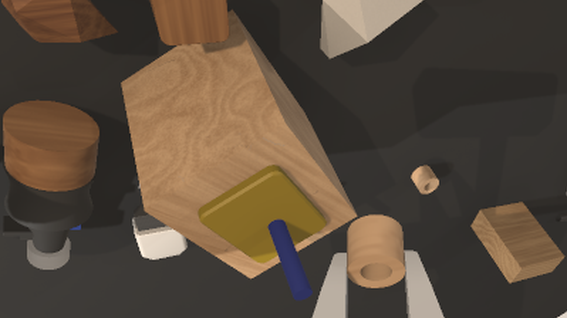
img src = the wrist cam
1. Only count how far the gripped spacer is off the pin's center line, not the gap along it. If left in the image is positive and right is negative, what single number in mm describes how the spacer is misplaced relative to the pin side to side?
-25 mm
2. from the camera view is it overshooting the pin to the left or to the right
to the right
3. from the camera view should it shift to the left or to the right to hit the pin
to the left
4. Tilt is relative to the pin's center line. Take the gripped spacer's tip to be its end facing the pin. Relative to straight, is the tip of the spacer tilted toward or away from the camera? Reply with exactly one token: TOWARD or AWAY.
AWAY
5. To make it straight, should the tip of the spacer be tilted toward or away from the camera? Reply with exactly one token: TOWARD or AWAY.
TOWARD
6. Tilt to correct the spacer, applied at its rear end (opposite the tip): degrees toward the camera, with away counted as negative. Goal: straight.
-7°
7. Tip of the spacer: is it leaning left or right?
Right.
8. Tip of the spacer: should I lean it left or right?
Left.
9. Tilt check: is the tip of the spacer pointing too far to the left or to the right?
right
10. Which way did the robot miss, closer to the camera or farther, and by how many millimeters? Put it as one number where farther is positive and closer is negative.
-37 mm
